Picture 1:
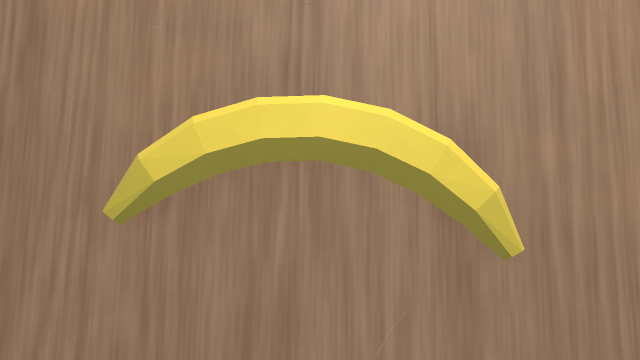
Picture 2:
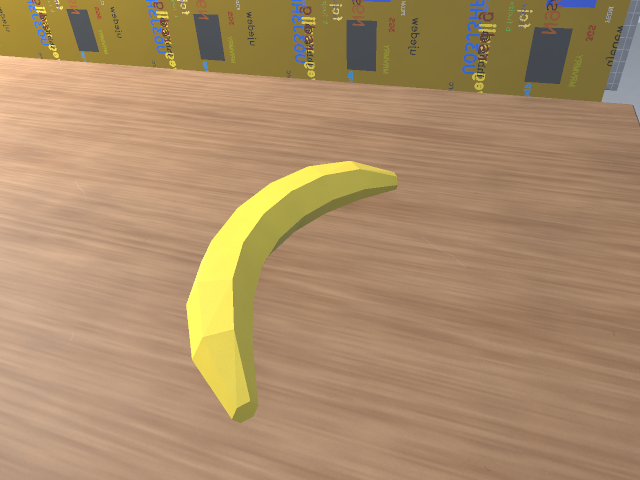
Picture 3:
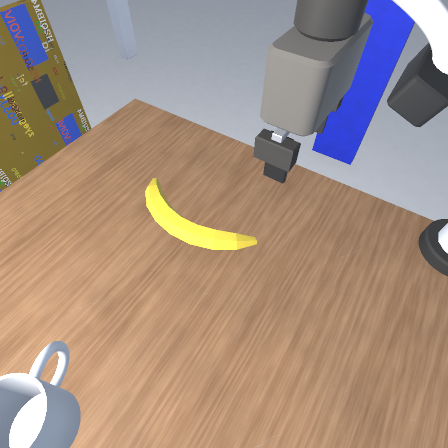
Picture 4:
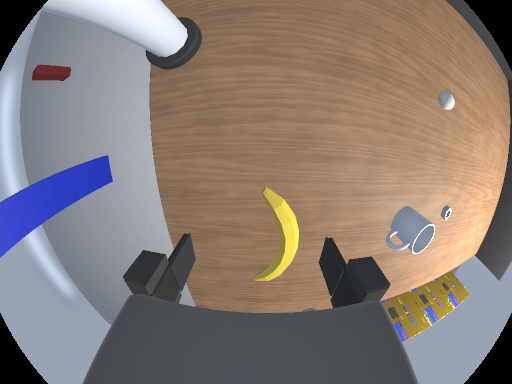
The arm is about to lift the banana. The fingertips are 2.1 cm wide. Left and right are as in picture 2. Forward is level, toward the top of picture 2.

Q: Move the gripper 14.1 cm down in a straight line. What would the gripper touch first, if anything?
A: Nothing
